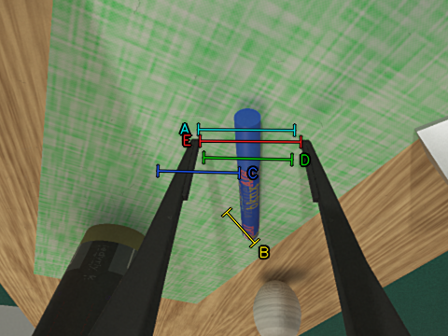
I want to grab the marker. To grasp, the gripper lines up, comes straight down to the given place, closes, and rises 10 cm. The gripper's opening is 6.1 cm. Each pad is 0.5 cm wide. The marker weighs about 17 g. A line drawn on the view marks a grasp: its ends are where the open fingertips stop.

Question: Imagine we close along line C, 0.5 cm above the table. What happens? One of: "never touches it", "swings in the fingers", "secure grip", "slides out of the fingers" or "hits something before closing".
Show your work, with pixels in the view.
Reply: Open fingertips: (157, 170) and (239, 172)
Way in: a finger hits the marker at (245, 184).
Answer: hits something before closing
